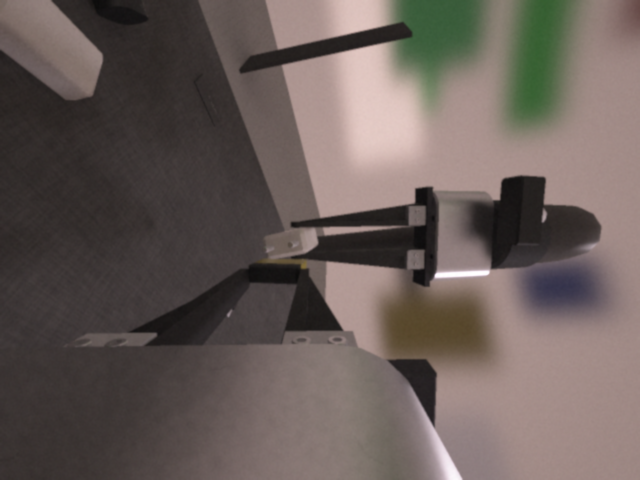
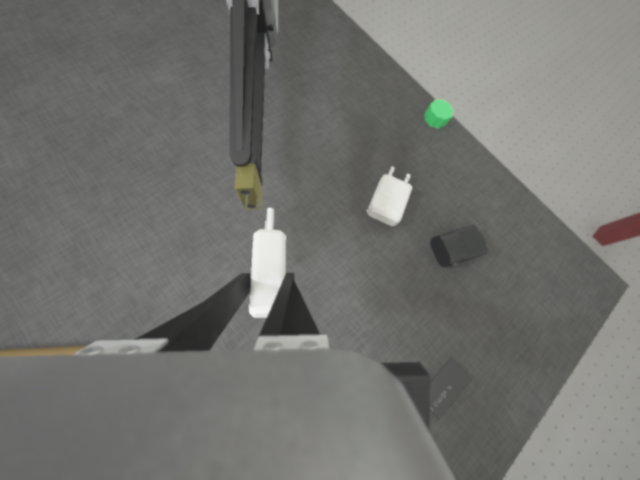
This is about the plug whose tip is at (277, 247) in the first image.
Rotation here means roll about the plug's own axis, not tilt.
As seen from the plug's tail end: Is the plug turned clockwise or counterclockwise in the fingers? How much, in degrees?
12° clockwise
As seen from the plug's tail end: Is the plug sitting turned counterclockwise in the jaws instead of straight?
no
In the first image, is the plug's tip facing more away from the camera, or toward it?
toward
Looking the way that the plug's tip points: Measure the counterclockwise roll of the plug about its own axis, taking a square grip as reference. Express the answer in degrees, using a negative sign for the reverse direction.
-12
